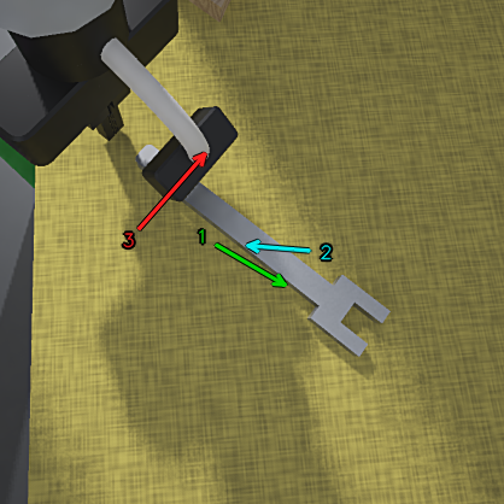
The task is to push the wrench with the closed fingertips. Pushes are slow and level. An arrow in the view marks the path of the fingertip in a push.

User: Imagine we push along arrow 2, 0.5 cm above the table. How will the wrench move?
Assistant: It slides along with almost no turn.
